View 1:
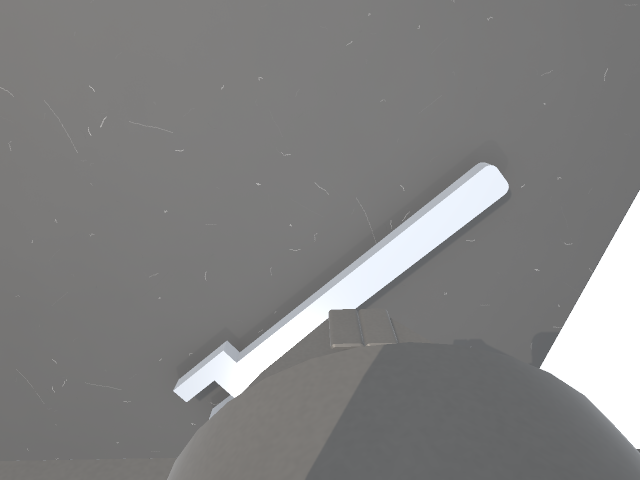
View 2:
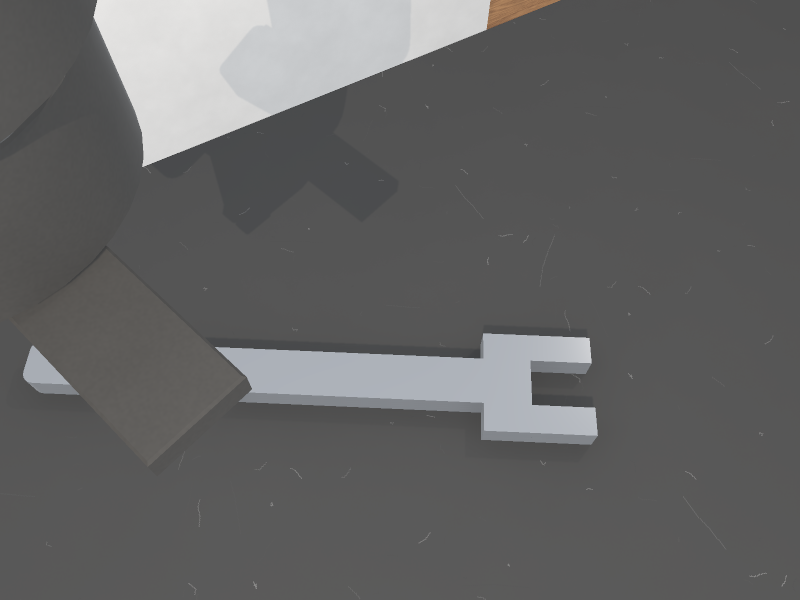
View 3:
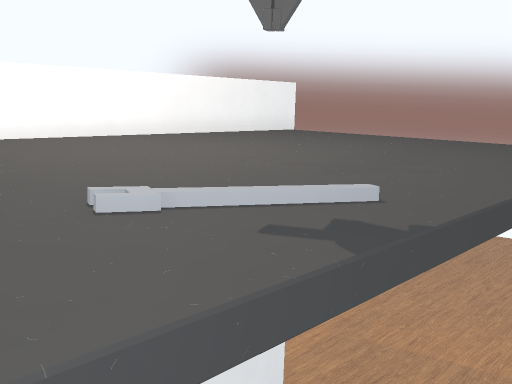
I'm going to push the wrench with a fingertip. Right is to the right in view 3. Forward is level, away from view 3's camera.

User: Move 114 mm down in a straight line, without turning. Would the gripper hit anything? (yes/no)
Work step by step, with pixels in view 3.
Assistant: Path of the gripper's tip: (273, 30) to (268, 163)
Height above the table: 141 mm to 26 mm
Nothing is in the way.
Answer: no
